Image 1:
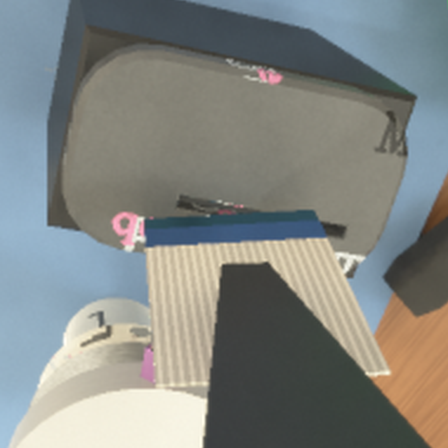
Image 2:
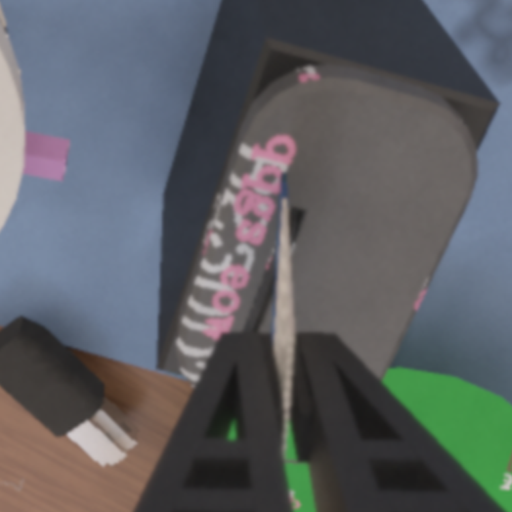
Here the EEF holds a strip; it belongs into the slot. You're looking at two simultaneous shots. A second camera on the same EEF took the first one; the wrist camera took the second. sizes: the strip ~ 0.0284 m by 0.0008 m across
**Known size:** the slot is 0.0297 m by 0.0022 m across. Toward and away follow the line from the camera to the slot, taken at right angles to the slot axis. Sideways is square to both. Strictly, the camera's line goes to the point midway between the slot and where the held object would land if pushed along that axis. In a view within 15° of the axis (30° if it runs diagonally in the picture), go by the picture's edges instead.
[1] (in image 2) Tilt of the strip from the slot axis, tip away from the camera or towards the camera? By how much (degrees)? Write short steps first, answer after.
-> Tip at (278, 265)
30 mm back along its center line: (281, 372)
If it were straight, that would be at (297, 387)
The difference has a component of 16.2 px towards the camera
At about 6.77 px/mm, that's 16.2 / 6.77 = 2.4 mm
Its tail end leans asin(2.4 / 30) = 5° that way, so its tip points away from the camera
Final answer: Away, 5°
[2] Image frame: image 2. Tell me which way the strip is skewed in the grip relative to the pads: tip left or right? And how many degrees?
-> Right, 4°
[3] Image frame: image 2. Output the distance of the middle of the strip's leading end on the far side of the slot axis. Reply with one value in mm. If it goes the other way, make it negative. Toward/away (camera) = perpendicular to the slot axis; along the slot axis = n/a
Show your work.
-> Image 2: tip at (278, 265), slot at (265, 295)
Image 1: tip at (228, 216), slot at (263, 217)
Let g be the gap along the axis, d the offset away from image 2's camera, and s the offset to the right in image 2
s ≈ 2.5 mm
In image 2 it looks -4.2 mm out along the axis: 0.52 g + 0.85 d - 0.01 s = -4.2
In image 1 it looks -4.7 mm across the axis (right is positive): 0.95 d + 0.33 s = -4.7
Solving: g = 1.5 mm, d = -5.8 mm
Final answer: -5.8
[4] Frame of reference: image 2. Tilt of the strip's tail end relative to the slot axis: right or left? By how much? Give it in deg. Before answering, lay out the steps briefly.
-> Tip at (278, 265)
30 mm back along its center line: (281, 372)
If it were straight, that would be at (297, 387)
The difference has a component of 14.1 px left
At about 8.43 px/mm, that's 14.1 / 8.43 = 1.7 mm
Its tail end leans asin(1.7 / 30) = 3° that way, so its tip points right
Final answer: Left, 3°
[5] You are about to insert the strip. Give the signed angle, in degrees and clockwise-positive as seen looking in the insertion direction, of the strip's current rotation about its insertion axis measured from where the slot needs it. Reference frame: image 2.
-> -16°
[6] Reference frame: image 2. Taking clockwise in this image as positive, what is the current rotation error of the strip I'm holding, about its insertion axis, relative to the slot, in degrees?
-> -16°
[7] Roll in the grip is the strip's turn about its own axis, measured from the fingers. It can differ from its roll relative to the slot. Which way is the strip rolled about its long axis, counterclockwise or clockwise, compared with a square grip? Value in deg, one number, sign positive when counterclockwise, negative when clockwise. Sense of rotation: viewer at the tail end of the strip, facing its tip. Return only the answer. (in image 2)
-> 0
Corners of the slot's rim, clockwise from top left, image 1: (179, 196), (346, 227), (342, 238), (176, 208)
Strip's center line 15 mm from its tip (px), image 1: (240, 259)
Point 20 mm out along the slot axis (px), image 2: (275, 373)
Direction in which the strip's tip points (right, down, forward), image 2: [0.09, -0.48, 0.87]
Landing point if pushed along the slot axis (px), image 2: (277, 259)
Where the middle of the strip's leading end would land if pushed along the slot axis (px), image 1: (226, 212)
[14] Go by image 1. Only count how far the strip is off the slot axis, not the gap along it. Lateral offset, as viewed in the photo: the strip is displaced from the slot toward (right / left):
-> Left
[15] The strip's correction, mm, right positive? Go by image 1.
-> 4.9 mm
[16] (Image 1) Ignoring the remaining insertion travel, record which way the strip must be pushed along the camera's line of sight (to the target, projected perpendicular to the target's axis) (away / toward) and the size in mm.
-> Away, 4.1 mm
